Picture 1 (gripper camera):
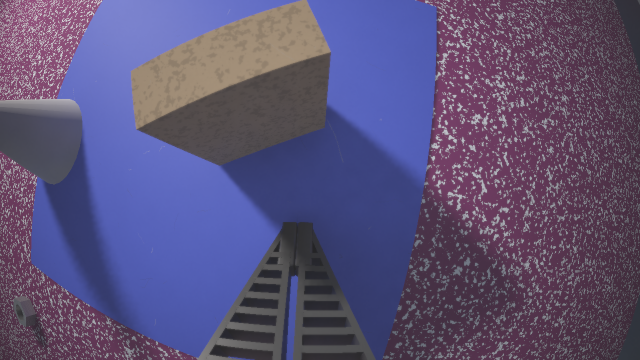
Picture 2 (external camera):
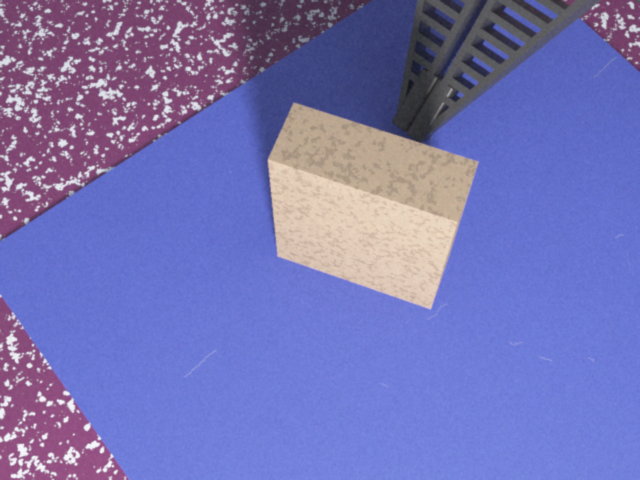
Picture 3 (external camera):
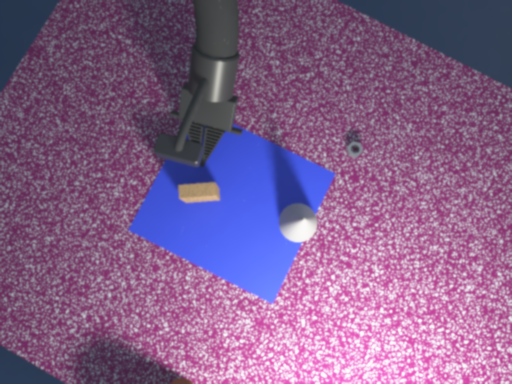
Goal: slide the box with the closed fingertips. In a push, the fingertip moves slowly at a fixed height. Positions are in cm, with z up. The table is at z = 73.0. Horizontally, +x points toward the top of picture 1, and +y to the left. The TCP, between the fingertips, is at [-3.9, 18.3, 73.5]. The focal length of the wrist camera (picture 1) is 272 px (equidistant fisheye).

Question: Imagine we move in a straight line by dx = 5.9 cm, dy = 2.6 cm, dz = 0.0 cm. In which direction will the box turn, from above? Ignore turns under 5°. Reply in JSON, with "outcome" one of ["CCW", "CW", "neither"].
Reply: {"outcome": "CW"}
